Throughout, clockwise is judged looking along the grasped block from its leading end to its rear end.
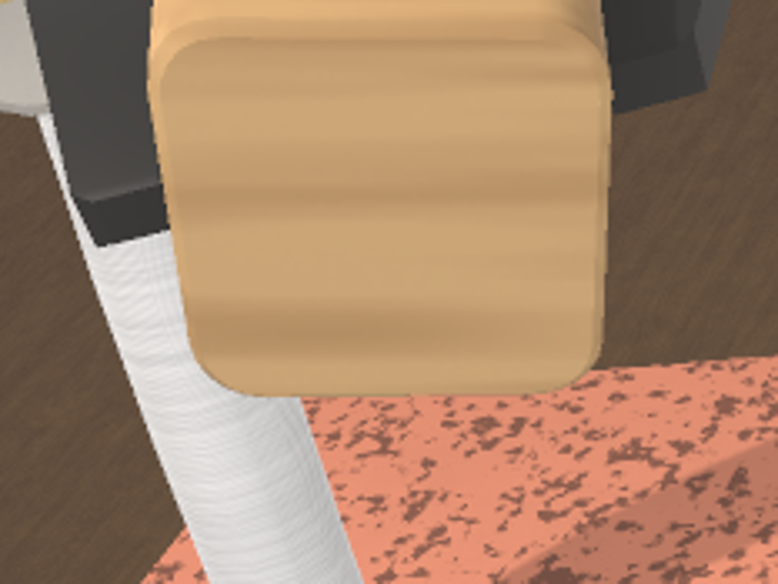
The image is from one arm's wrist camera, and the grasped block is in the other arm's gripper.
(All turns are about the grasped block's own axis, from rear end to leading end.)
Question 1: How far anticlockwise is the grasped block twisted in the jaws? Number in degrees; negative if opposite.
-16

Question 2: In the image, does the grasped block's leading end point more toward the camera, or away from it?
Toward

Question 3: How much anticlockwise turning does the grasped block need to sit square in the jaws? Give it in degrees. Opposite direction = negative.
+16
